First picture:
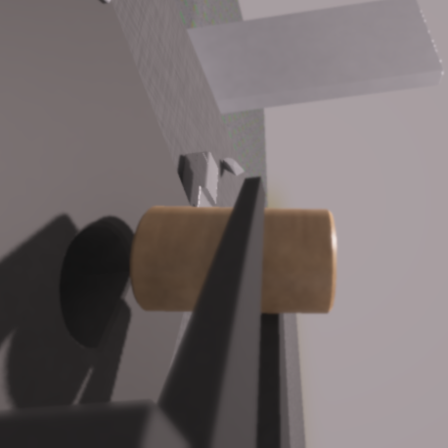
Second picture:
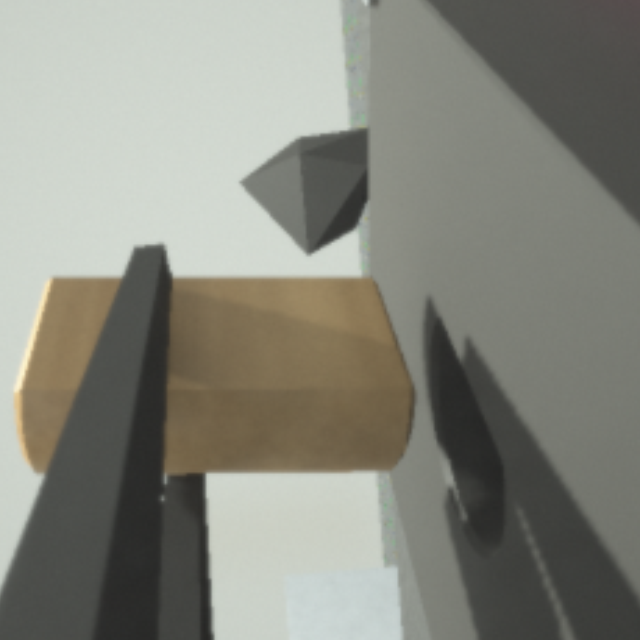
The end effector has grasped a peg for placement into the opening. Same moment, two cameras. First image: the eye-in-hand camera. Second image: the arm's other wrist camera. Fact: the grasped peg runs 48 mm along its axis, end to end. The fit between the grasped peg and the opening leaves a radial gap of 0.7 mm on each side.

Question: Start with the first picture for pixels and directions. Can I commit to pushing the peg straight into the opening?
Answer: No. Tilt the peg's rear end 6.7° toward the top of the picture and 5.8° toward the viewer, pivoting on its leading end. Move the peg 5.5 mm toward the bottom of the picture and 8.8 mm toward the viewer. Then slide it straight in.
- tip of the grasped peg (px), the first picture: (150, 257)
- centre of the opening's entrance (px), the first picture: (104, 283)
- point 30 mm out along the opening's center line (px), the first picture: (224, 271)
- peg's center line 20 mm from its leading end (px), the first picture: (224, 258)
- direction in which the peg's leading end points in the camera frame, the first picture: [-1.00, -0.02, -0.01]
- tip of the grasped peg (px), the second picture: (386, 369)
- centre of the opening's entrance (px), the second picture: (461, 431)
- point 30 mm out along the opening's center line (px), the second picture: (232, 453)
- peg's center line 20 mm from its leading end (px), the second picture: (244, 370)
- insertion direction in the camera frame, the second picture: [0.99, -0.11, -0.07]
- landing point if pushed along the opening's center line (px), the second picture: (441, 364)
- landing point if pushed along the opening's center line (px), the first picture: (123, 260)
